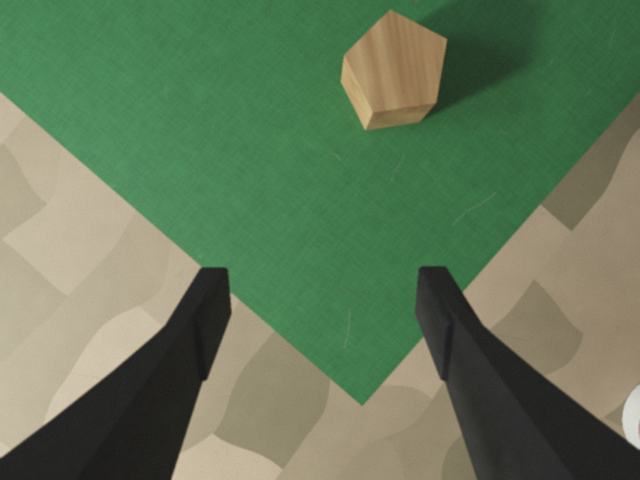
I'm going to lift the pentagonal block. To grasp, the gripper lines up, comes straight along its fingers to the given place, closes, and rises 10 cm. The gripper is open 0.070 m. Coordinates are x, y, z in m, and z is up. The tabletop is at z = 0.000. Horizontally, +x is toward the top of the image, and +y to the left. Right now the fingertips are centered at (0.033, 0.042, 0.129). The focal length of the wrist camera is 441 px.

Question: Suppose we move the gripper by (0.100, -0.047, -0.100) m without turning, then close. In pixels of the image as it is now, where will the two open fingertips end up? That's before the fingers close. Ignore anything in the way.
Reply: (343, 102) and (460, 101)

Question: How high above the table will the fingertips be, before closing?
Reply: 0.029 m

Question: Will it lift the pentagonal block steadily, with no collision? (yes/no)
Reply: yes

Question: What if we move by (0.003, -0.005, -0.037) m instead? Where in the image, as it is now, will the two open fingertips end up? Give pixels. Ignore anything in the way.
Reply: (257, 275) and (409, 274)

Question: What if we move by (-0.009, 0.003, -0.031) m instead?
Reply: (238, 301) and (394, 301)

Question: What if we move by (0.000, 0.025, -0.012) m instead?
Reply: (175, 287) and (348, 286)

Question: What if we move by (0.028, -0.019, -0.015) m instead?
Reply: (284, 218) and (455, 217)

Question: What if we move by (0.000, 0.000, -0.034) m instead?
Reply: (246, 281) and (400, 281)

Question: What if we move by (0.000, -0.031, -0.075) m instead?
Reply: (316, 273) and (444, 272)

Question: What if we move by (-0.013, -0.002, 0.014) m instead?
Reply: (226, 334) and (428, 334)

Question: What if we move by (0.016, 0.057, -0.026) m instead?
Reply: (112, 247) and (272, 246)
